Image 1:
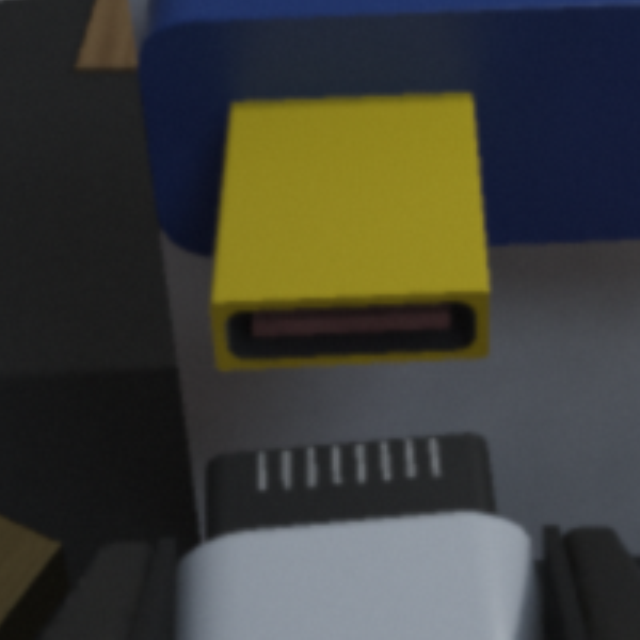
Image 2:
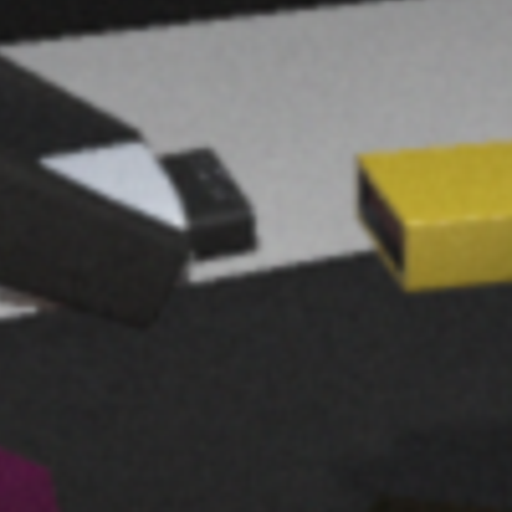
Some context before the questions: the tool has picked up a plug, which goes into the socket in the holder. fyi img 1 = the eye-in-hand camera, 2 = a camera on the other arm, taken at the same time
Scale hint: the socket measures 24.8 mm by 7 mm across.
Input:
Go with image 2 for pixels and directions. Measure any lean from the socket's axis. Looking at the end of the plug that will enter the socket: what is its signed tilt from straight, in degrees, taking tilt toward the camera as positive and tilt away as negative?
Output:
-1.6°
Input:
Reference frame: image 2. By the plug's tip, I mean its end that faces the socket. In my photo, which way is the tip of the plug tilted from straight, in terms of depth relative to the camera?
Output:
Away from the camera
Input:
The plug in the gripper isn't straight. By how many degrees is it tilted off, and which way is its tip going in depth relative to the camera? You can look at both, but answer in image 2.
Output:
1.6°, tip away from the camera
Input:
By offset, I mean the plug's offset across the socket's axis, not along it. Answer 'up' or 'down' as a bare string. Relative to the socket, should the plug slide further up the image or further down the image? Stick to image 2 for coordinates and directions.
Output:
down
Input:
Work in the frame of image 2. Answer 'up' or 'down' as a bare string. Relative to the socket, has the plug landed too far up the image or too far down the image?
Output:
up
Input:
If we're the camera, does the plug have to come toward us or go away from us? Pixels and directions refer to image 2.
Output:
away from us
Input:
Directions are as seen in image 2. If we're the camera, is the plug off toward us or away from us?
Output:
toward us
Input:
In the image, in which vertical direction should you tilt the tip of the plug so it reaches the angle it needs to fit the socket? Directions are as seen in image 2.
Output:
Down
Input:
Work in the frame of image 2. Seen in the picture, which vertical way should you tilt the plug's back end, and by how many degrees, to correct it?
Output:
Up, 5.2°
